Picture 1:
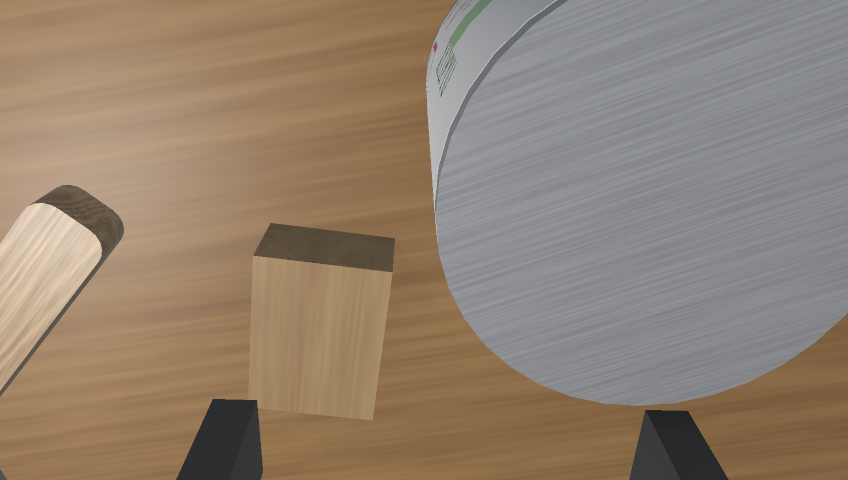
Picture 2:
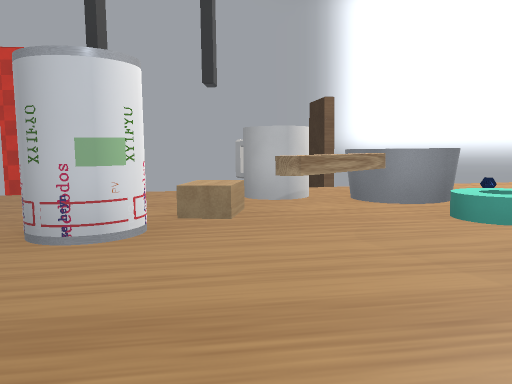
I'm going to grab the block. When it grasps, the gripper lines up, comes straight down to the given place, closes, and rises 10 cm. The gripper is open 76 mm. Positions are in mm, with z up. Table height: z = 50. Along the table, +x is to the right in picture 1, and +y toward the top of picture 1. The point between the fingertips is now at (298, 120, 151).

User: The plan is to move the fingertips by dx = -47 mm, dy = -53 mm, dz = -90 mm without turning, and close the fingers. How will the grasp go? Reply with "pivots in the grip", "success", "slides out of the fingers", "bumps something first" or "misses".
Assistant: success
